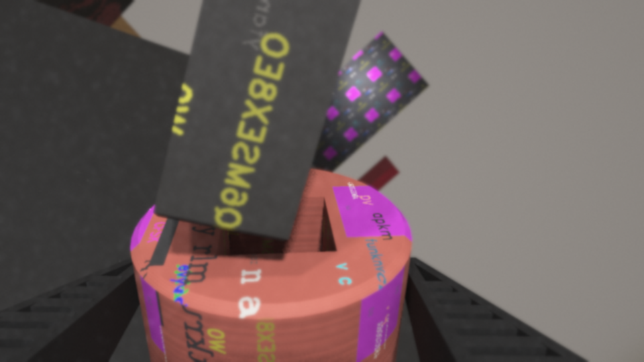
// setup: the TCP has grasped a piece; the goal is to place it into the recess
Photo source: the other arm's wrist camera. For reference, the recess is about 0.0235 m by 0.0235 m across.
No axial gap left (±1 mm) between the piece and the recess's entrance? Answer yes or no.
no
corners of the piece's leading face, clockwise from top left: x=169, y=181, x=268, y=203, x=282, y=241, x=157, y=216

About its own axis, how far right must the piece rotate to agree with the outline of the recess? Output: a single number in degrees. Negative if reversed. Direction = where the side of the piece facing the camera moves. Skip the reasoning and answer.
-6

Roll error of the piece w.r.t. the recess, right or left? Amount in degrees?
right, 6°

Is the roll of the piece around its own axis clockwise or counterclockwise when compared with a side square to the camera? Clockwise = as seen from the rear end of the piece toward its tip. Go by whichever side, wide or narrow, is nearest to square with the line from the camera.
counterclockwise

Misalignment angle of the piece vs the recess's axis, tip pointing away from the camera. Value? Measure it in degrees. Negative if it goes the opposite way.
-11

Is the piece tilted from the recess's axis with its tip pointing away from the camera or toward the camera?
toward
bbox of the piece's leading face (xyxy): [157, 181, 282, 241]
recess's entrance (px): x=276, y=222

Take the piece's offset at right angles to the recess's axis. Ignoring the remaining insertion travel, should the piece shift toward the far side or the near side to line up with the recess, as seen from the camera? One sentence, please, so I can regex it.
It should shift toward the far side.

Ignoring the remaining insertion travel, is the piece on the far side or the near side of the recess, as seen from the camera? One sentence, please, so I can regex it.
It is on the near side.
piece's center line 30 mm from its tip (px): x=265, y=44
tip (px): x=221, y=209
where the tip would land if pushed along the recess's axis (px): x=225, y=255
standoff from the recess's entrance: 10.3 mm

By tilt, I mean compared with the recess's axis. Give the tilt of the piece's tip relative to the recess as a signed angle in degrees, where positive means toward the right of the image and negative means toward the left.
-17°

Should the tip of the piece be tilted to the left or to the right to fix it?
The tip should be tilted to the right.
